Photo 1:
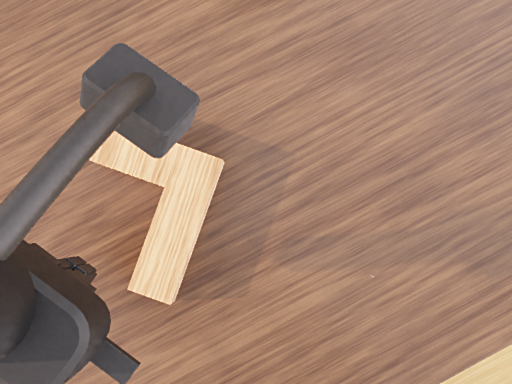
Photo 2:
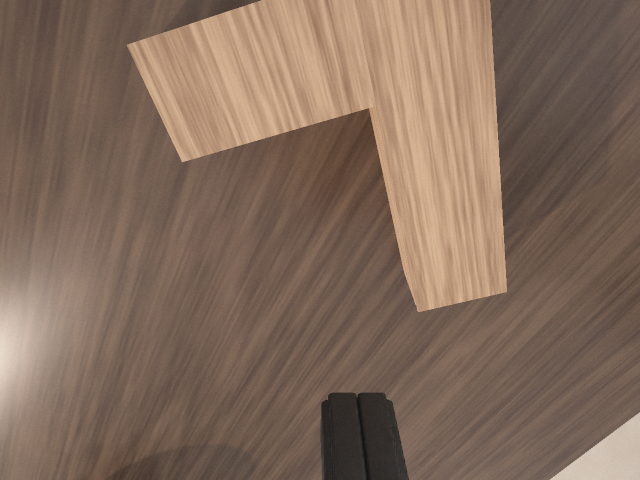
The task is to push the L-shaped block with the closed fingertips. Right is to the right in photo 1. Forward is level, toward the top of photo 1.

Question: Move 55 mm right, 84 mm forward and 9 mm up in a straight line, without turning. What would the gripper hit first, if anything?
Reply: Nothing
